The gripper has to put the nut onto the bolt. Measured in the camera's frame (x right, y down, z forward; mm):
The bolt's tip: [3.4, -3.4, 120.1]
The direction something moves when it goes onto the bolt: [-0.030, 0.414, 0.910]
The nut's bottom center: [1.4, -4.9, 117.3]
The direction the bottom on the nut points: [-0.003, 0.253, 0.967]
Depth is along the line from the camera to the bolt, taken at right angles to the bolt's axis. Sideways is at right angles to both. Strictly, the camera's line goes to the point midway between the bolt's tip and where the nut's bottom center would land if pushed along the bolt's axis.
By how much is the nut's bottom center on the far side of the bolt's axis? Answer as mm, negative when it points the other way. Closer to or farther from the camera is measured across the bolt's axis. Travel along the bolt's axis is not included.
0.0
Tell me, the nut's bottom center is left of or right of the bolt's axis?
left
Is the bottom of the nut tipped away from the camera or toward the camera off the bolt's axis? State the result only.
away
